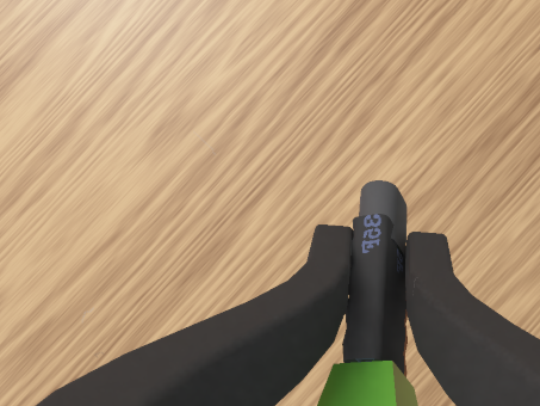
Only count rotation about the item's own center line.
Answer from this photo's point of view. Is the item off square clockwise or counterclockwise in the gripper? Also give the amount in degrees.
counterclockwise, 21 degrees

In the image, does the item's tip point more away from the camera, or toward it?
away

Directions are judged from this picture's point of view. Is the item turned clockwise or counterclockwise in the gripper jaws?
counterclockwise

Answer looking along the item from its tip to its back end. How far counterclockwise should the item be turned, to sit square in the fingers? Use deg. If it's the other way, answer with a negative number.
21

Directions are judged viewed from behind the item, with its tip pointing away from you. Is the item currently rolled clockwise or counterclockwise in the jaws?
counterclockwise
